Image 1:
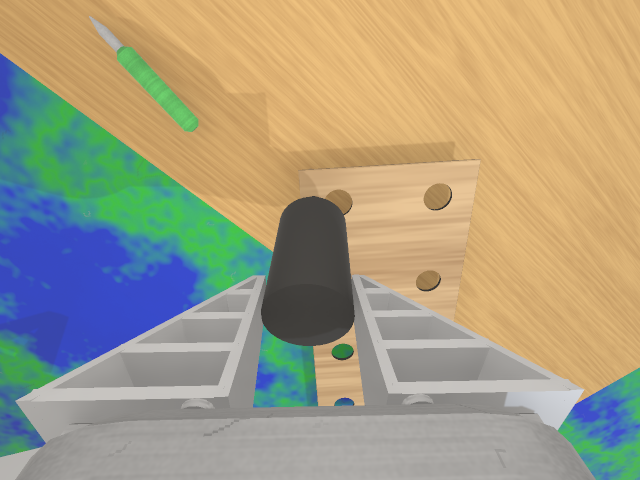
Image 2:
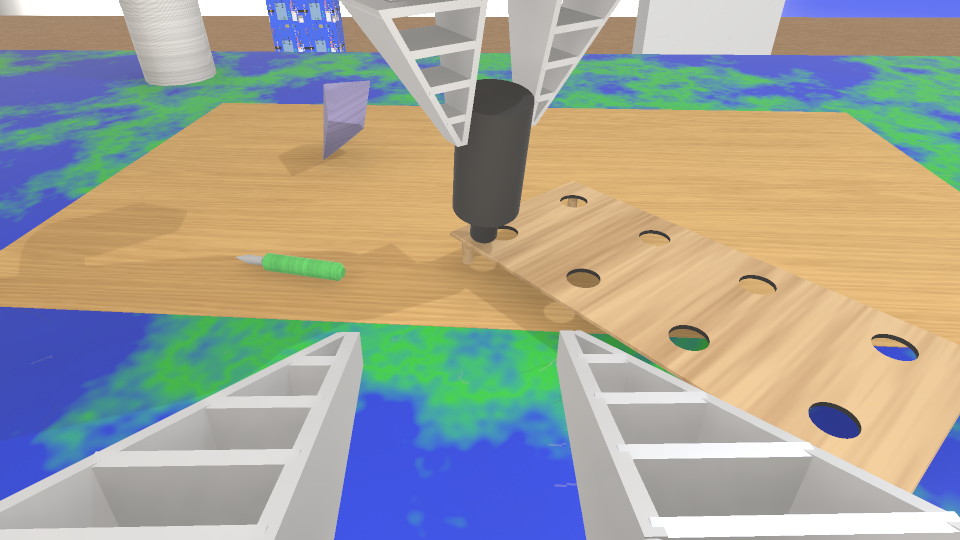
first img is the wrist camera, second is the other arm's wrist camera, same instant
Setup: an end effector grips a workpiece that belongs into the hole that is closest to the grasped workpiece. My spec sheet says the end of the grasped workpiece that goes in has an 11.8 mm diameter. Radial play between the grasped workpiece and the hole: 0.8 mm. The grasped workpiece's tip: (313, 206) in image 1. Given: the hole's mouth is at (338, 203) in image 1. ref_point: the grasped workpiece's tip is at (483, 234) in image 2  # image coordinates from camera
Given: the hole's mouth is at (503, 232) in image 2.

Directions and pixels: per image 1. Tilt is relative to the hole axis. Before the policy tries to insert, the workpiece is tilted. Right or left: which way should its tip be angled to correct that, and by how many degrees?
Left, 4 degrees
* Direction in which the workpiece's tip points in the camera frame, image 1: [0.01, -0.60, 0.80]
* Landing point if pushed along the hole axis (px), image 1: (313, 204)
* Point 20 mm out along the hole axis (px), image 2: (503, 192)

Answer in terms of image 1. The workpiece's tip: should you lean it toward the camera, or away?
away

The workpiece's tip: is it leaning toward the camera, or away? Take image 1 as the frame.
toward
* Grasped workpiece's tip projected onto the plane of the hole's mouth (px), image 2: (483, 241)
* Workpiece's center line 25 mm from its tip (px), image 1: (312, 239)
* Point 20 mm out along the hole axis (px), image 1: (342, 219)
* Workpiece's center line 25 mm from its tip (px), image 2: (487, 187)

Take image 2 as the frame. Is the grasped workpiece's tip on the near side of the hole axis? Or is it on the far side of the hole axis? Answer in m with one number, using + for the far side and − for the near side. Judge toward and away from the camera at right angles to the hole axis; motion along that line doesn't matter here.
-0.0074
